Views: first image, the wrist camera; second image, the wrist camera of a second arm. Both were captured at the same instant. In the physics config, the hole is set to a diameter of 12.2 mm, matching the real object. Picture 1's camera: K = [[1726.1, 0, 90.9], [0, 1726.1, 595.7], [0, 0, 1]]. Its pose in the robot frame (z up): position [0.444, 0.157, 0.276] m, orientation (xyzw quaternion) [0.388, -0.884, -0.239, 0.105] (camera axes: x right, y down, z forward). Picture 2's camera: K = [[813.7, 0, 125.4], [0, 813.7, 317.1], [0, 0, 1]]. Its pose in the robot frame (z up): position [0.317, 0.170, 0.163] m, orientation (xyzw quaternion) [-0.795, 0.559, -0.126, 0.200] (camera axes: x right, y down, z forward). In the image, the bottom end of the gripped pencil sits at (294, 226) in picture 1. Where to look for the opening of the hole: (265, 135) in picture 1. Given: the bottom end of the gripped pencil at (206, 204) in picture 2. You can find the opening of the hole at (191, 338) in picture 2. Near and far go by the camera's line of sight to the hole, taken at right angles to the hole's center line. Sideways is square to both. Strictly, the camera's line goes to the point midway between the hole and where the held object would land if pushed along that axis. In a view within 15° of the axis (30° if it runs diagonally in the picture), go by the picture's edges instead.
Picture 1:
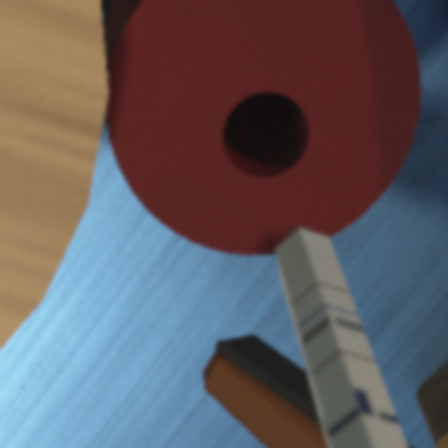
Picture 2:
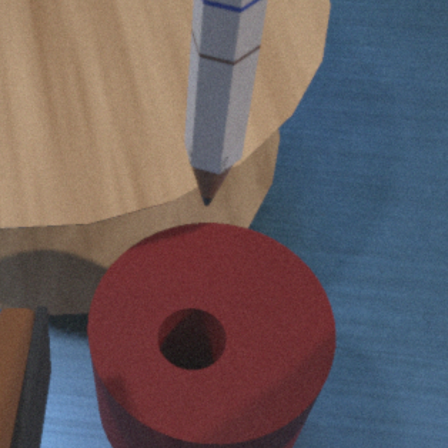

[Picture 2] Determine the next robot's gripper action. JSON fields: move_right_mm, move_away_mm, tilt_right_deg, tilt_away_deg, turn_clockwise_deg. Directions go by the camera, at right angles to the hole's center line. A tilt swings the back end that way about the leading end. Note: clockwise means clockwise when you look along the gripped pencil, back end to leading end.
{"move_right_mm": 0.0, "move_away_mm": -0.1, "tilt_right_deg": 0, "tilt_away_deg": 0, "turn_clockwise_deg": 0}
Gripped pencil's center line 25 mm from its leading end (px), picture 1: (318, 301)
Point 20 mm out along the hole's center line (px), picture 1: (279, 177)
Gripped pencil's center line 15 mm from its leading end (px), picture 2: (215, 129)
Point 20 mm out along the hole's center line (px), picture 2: (198, 282)
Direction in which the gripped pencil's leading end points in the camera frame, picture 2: [0.02, 0.46, 0.89]
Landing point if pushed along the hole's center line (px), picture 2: (192, 338)
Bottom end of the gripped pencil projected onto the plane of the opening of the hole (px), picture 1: (265, 134)
